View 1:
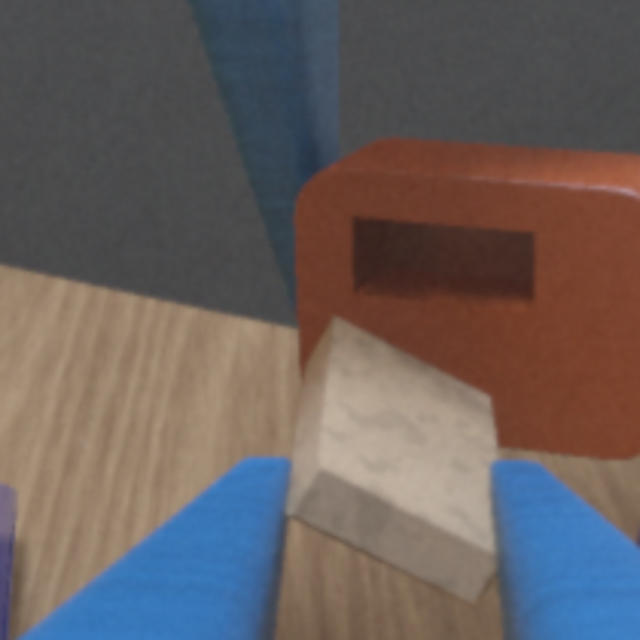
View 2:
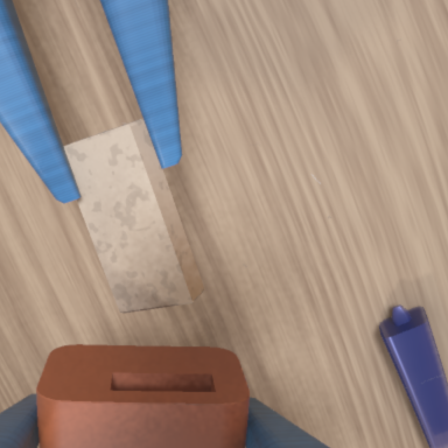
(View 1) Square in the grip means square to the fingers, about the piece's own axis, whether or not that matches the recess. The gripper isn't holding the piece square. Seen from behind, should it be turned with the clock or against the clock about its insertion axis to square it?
It should be turned against the clock.

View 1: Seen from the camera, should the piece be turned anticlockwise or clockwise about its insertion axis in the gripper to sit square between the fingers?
Anticlockwise

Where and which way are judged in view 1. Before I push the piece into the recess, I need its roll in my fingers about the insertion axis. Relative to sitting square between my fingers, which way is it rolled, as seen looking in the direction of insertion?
Clockwise

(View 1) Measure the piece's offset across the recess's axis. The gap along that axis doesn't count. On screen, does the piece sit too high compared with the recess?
No

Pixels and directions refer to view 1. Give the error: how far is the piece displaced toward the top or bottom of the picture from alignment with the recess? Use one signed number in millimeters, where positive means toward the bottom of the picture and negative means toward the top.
+8.5 mm

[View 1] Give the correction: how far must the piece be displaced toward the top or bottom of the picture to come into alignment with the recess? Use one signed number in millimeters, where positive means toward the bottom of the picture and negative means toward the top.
-8.5 mm

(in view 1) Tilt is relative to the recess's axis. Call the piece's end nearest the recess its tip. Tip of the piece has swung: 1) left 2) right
1

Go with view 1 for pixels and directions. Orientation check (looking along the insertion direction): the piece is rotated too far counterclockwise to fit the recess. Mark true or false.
False

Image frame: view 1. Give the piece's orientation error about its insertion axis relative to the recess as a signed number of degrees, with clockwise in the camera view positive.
30°

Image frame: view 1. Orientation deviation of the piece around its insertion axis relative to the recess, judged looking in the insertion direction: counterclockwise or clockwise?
clockwise
